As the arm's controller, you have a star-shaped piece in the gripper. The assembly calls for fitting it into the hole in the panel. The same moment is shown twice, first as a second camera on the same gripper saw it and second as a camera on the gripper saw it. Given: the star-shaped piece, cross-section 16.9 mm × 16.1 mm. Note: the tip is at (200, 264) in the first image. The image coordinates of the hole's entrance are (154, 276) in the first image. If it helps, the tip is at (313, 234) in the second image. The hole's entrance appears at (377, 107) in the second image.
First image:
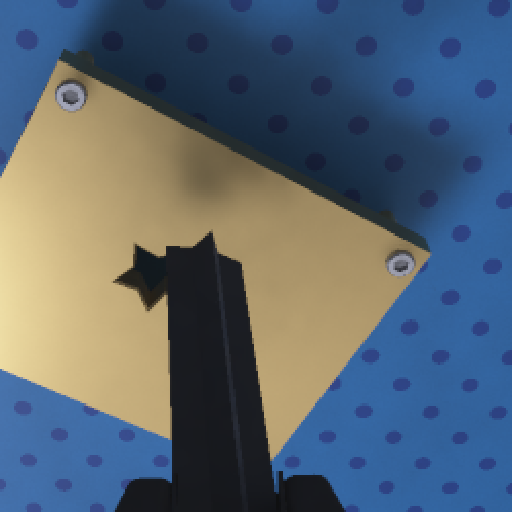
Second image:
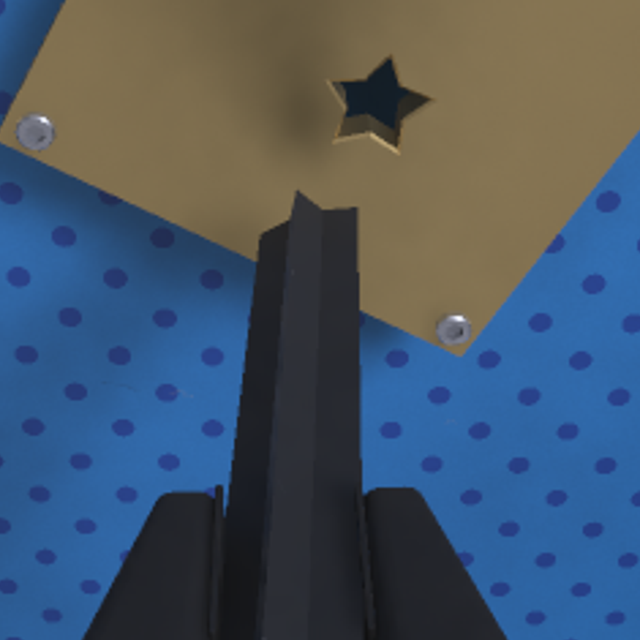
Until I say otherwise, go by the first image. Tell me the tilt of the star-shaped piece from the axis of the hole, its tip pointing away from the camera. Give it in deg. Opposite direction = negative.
-1.9

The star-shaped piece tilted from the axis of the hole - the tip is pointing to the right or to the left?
left

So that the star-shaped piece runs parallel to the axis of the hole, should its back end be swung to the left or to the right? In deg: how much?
3.3° left

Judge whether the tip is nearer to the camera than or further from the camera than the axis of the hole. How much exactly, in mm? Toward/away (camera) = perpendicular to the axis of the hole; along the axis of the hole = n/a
15.1 mm nearer

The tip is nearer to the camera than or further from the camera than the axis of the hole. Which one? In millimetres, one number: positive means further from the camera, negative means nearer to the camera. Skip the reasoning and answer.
-15.1

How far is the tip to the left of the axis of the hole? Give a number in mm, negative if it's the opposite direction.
-10.2

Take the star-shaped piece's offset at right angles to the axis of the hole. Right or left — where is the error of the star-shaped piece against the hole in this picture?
Right
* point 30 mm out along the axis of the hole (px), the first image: (147, 349)
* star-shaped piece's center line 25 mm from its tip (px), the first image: (205, 333)
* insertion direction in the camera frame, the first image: [-0.02, -0.50, 0.86]
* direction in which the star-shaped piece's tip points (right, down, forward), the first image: [-0.07, -0.54, 0.84]
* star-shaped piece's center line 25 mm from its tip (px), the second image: (309, 318)
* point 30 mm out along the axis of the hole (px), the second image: (392, 193)
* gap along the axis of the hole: 18.6 mm
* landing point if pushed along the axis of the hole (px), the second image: (310, 179)
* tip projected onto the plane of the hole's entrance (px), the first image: (200, 224)

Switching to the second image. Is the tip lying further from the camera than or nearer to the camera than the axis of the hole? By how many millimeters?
12.7 mm further
